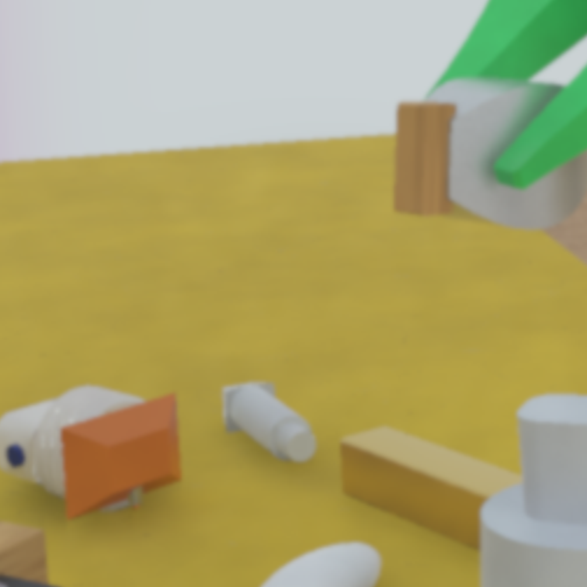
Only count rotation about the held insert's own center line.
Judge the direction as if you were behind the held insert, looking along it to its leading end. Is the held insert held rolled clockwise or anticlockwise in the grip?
Clockwise
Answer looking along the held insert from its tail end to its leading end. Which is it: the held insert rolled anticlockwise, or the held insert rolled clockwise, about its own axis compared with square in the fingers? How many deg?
Clockwise, 9 degrees
